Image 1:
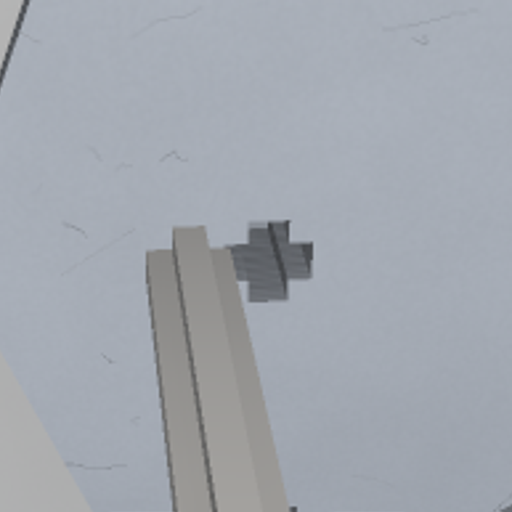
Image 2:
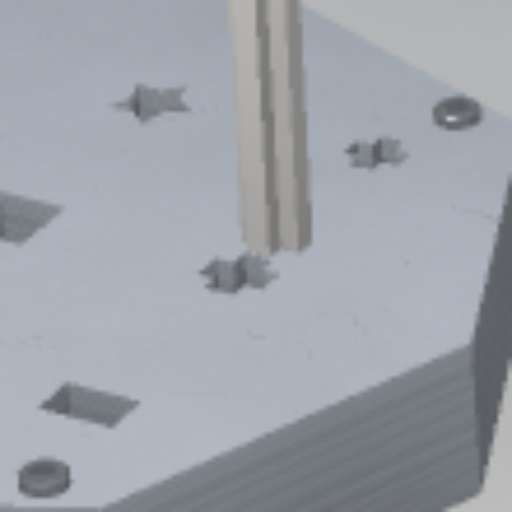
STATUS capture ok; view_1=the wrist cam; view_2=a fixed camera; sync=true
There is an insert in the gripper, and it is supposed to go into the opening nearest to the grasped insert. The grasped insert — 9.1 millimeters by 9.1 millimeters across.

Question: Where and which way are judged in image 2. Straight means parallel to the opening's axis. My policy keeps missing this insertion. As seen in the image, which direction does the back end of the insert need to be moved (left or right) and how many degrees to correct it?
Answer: Left, 2 degrees
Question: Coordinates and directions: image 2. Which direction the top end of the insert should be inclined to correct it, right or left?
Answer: It should be inclined to the left.
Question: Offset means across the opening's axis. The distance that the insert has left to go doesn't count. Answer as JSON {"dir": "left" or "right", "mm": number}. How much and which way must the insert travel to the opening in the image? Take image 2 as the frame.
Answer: {"dir": "left", "mm": 5.5}
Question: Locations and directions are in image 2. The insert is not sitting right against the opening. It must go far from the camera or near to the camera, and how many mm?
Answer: Far from the camera, by 9.6 mm.
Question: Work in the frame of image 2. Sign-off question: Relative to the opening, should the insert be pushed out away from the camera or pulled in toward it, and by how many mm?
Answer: Out away from the camera, 9.6 mm
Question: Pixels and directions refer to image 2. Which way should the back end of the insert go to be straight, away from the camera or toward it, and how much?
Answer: Toward the camera, 5 degrees.
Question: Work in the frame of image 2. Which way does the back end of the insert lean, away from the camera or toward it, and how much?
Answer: Away from the camera, 5 degrees.
